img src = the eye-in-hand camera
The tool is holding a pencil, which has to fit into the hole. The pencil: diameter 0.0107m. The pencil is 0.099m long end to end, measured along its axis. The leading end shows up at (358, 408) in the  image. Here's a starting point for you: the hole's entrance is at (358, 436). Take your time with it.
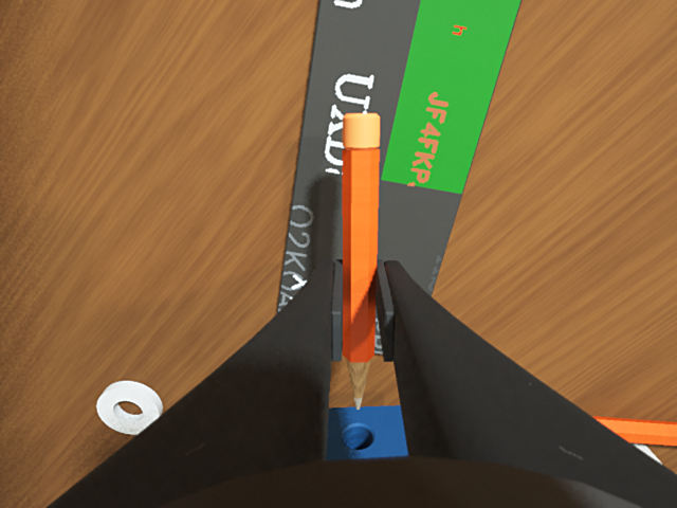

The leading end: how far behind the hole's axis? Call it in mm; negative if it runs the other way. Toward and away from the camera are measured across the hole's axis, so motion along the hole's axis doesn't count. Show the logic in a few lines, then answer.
Leading end at (358, 408), hole at (358, 436)
Gap along the axis ≈ 18.1 mm
Pushed straight in, it lands at (359, 446)
Its miss has a component of 10.1 px toward the viewer
Scale that way ≈ 2.16 px/mm
Offset = 10.1 / 2.16 = 4.7 mm
Answer: -4.7

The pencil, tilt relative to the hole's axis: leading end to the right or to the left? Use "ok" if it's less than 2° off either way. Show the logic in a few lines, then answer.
Leading end at (358, 408)
50 mm back along its center line: (359, 275)
If it were straight, that would be at (352, 284)
The difference has a component of 7.9 px to the right
At about 3.22 px/mm, that's 7.9 / 3.22 = 2.5 mm
Its rear end leans asin(2.5 / 50) = 3° that way, so its leading end points to the left
Answer: Left

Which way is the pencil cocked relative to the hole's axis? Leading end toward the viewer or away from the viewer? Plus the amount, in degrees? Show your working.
Leading end at (358, 408)
50 mm back along its center line: (359, 275)
If it were straight, that would be at (352, 284)
The difference has a component of 9.9 px away from the viewer
At about 1.54 px/mm, that's 9.9 / 1.54 = 6.4 mm
Its rear end leans asin(6.4 / 50) = 7° that way, so its leading end points toward the viewer
Answer: Toward, 7°
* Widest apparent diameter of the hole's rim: 29 px
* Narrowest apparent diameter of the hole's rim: 23 px
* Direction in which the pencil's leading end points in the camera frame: [0.00, 0.95, 0.31]
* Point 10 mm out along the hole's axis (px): (357, 416)
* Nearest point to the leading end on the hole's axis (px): (356, 399)
